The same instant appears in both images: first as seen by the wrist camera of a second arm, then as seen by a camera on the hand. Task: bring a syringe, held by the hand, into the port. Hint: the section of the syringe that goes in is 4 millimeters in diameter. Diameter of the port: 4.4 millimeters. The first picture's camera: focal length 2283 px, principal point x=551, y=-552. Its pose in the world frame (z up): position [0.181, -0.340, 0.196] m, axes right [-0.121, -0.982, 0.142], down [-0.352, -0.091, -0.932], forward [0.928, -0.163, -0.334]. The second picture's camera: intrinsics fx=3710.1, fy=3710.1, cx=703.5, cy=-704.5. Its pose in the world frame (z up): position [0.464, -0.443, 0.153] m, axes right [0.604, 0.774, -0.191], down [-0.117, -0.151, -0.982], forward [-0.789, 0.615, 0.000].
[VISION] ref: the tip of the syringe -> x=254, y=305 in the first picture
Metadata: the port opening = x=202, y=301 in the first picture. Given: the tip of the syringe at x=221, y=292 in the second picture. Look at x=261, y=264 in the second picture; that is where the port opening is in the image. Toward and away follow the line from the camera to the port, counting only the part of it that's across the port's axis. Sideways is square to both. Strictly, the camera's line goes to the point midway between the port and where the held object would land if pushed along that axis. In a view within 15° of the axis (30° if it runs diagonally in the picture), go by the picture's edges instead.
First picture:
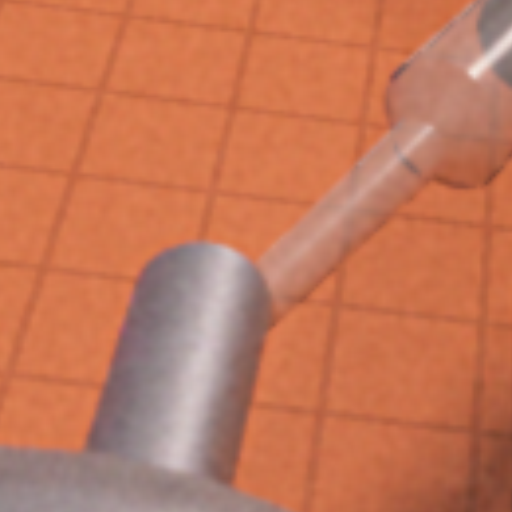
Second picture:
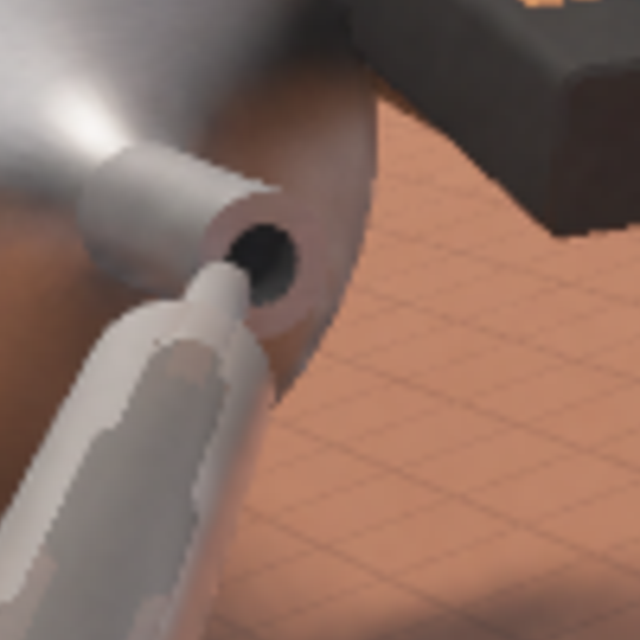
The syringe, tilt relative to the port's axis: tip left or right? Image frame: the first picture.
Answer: Left
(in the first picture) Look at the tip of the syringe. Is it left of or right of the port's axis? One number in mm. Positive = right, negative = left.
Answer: 3
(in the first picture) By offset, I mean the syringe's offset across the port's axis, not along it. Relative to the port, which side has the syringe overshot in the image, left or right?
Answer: Right
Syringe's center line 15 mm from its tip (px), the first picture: x=397, y=168
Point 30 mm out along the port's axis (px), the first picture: x=279, y=12
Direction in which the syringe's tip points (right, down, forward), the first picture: [-0.48, 0.25, -0.84]
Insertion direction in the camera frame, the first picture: [-0.03, 0.30, -0.95]
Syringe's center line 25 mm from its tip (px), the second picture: x=166, y=422
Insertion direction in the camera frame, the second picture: [-0.48, 0.06, 0.88]
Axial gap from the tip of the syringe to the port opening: 1 mm
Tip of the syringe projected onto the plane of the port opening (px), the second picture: x=215, y=289
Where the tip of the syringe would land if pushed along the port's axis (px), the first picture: x=251, y=315
